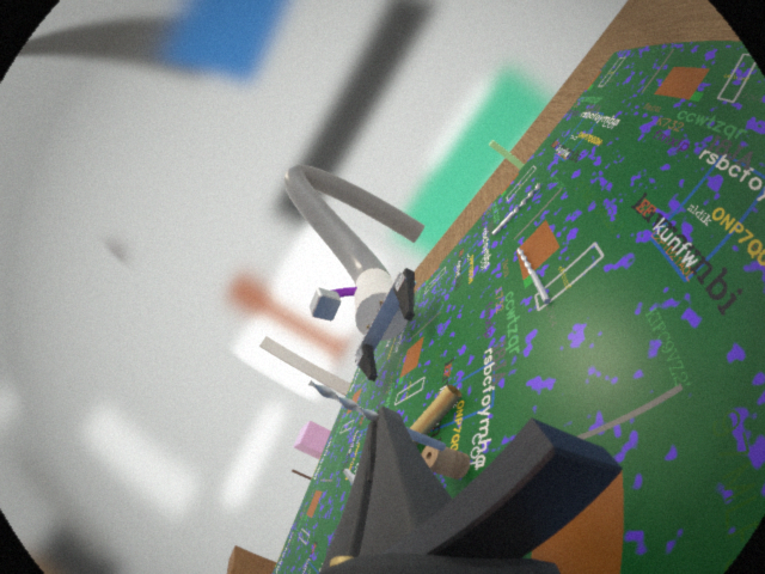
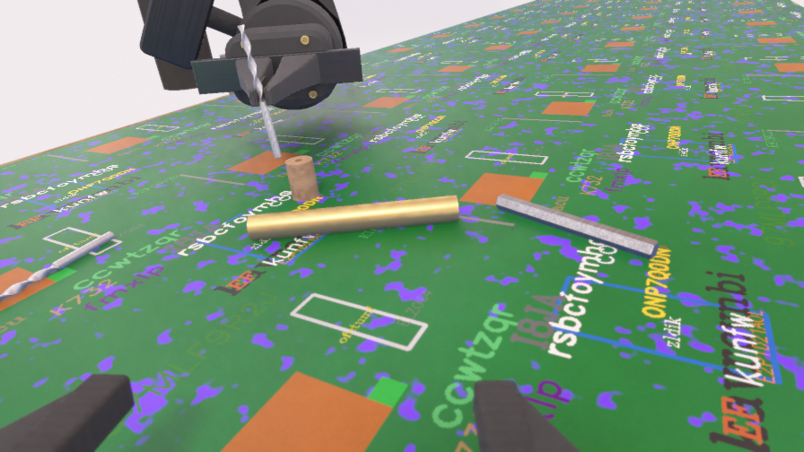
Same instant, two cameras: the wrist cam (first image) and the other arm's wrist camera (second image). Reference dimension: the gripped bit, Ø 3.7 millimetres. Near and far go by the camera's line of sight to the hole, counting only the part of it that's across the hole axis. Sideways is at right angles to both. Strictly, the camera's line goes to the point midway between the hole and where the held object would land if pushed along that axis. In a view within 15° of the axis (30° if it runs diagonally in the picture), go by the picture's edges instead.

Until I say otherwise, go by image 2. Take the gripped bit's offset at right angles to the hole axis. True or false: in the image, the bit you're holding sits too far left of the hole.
True
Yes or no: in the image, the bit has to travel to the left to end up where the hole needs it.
No
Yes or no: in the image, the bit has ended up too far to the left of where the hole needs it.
Yes
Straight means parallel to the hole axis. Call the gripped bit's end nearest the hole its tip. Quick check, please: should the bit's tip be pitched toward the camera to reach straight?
No
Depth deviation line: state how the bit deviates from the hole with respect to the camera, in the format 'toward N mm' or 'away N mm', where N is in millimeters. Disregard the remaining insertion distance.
away 6.4 mm
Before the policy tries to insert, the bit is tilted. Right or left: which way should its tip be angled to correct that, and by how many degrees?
Left, 3.3 degrees
